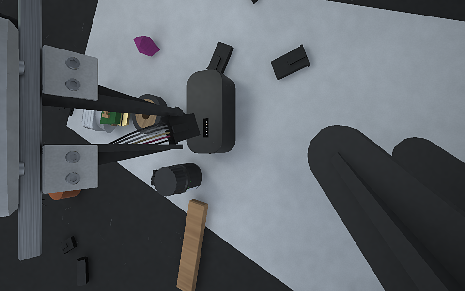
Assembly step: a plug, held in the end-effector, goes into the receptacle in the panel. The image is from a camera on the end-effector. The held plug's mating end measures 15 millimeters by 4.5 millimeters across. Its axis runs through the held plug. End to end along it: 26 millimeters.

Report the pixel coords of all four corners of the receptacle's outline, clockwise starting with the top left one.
[203, 118], [208, 118], [208, 137], [203, 137]
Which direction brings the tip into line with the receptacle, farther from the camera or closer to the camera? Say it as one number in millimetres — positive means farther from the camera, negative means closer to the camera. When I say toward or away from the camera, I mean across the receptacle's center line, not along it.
9.4
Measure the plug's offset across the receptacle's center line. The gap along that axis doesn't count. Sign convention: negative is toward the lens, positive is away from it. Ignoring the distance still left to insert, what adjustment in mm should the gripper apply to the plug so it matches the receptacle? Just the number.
9.4
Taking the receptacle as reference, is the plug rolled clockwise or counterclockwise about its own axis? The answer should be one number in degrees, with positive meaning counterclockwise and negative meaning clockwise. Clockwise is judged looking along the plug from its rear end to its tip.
12
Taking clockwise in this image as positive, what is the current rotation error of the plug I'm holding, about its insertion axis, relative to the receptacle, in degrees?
-12°
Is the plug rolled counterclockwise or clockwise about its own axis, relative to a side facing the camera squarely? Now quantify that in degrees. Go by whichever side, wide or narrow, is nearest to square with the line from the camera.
4° counterclockwise
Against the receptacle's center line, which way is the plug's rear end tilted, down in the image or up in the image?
down
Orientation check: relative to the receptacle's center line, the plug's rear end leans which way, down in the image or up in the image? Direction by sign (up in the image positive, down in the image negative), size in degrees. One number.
-12
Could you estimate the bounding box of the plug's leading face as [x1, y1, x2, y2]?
[189, 113, 200, 136]
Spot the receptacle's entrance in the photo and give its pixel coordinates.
[205, 128]
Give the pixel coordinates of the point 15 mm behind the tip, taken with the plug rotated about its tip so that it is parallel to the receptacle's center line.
[180, 122]
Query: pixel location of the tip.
[194, 125]
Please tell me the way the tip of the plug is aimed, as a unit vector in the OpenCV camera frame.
[0.42, -0.22, 0.88]
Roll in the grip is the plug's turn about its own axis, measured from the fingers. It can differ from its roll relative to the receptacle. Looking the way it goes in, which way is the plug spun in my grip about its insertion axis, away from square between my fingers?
Counterclockwise
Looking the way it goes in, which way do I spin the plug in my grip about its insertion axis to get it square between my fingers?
Clockwise
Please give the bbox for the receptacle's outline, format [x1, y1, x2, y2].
[203, 118, 208, 137]
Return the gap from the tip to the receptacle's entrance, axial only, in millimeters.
28.5
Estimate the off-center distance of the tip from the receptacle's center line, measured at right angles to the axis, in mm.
9.5
